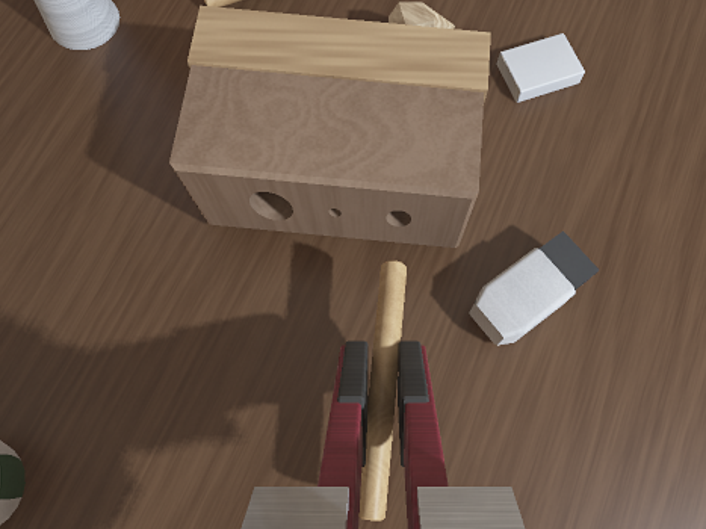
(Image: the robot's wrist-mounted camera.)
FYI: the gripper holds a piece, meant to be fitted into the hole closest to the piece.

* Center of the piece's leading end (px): [394, 266]
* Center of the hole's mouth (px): [398, 218]
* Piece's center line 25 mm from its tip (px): [387, 343]
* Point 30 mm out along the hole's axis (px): [390, 302]
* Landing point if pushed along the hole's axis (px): [399, 210]
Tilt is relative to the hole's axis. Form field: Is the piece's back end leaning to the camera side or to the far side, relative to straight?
The back end leans 3° to the far side.
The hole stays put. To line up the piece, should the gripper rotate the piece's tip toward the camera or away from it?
Rotate the tip 3° away from the camera.
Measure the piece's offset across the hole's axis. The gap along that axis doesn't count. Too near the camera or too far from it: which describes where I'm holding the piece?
Too near the camera.
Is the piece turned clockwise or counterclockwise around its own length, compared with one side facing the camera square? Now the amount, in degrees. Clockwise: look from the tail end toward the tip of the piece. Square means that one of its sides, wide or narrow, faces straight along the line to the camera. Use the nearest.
1 deg counterclockwise
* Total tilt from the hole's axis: 3 deg
